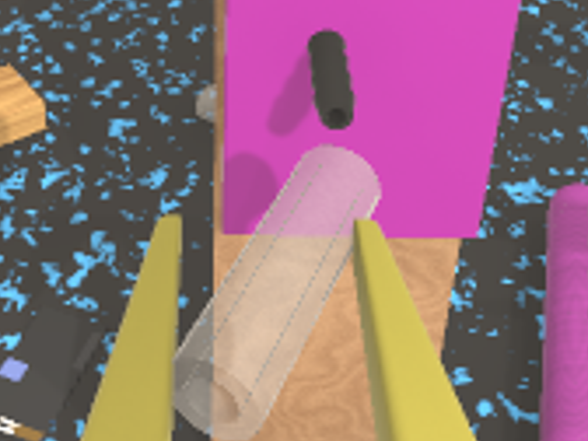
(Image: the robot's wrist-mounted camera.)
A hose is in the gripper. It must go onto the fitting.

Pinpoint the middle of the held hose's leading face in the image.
[339, 179]
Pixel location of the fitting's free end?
[336, 117]
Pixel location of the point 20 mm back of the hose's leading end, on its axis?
[278, 285]
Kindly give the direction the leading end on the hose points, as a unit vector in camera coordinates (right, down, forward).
[0.45, -0.45, 0.77]
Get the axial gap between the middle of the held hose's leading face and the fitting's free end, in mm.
9.8
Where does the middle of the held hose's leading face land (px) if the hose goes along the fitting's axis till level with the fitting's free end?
[332, 131]
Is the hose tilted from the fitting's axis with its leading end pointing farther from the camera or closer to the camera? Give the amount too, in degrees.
5° farther
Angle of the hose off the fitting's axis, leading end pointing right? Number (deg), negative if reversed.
25
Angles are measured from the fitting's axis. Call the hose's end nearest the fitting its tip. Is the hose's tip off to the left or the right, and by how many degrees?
The right, 25°
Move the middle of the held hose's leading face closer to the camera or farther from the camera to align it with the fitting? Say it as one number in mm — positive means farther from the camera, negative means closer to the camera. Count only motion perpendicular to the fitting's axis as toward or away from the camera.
-2.4
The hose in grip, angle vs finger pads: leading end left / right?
right
